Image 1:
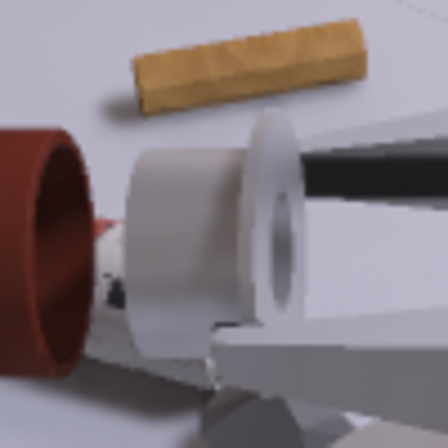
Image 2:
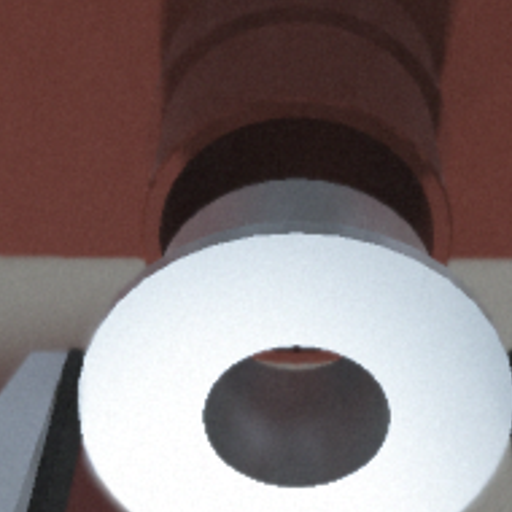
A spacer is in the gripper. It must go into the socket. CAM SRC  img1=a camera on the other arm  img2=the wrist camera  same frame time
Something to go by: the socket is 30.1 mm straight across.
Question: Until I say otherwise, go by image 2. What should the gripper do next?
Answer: It's lined up and straight, so slide it straight in.
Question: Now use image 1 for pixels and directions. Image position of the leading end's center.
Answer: (149, 252)
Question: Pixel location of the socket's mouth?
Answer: (64, 253)
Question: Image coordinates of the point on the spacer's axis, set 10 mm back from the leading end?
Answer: (221, 253)
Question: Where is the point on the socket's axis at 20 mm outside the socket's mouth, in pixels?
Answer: (208, 253)
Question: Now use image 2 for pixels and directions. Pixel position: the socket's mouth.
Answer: (296, 241)
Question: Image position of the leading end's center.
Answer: (296, 303)
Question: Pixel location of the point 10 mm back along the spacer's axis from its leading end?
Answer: (296, 363)
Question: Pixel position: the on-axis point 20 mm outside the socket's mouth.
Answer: (295, 351)
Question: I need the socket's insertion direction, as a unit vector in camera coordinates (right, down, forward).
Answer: [0.01, -0.42, 0.91]
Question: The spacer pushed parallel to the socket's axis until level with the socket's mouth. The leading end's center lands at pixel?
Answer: (297, 242)
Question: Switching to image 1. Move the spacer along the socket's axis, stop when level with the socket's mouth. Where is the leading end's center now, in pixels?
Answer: (64, 253)
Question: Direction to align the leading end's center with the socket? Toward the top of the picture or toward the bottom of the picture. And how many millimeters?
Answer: 0.1 mm down
